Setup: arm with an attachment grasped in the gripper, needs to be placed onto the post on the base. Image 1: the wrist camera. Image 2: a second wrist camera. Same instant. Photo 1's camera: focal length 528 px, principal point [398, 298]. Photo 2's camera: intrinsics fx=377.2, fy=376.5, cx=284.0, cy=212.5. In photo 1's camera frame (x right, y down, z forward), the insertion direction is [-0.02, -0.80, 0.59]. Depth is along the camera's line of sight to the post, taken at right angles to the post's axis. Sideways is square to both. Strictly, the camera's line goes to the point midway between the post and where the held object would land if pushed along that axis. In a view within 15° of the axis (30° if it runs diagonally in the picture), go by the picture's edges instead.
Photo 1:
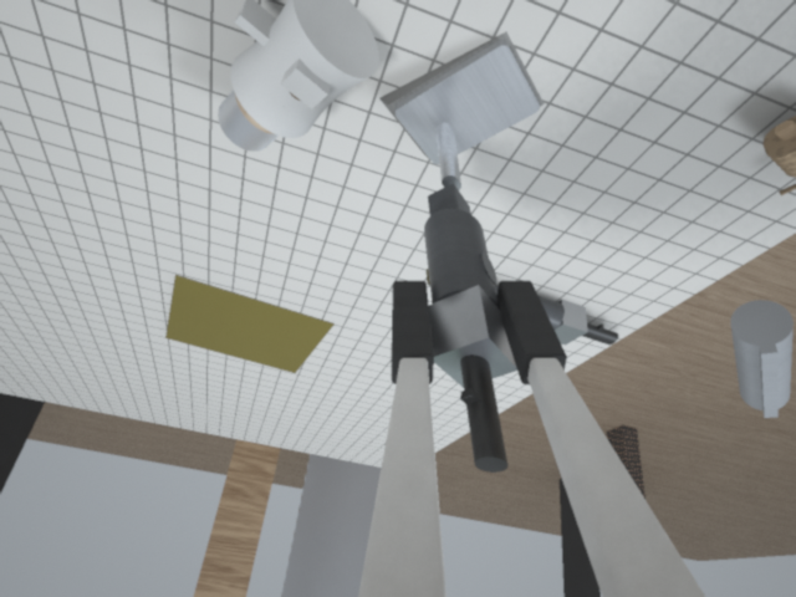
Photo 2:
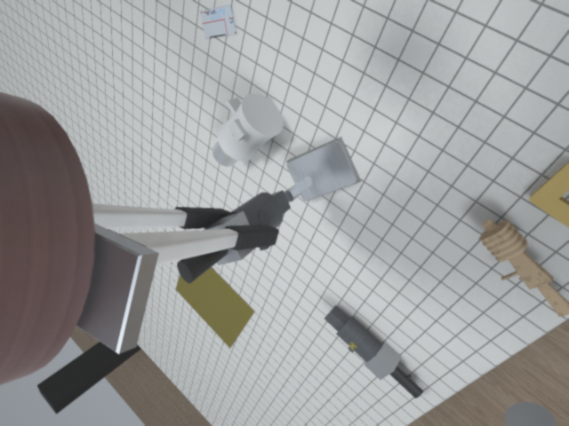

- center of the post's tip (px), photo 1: [451, 184]
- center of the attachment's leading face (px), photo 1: [448, 201]
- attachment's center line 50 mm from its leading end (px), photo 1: [467, 316]
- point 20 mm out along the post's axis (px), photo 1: [456, 224]
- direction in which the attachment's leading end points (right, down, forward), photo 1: [-0.05, -0.79, 0.61]
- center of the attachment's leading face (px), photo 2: [281, 201]
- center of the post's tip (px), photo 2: [288, 196]
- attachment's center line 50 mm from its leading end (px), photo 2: [238, 232]
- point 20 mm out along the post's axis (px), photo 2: [273, 207]
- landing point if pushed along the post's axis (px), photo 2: [286, 196]
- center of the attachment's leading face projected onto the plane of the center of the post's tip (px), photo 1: [447, 186]

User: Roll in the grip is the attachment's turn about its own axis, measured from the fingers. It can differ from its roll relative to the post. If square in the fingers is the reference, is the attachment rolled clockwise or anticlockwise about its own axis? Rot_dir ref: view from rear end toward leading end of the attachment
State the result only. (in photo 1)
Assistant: anticlockwise

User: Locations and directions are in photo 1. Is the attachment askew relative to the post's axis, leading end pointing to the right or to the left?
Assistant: left

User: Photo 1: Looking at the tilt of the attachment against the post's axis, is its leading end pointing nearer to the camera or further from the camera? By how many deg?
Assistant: further, 1.1 degrees

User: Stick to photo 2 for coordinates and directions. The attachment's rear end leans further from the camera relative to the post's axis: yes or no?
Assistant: no

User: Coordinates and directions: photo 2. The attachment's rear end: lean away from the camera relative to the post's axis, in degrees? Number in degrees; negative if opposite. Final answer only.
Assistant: -2.4
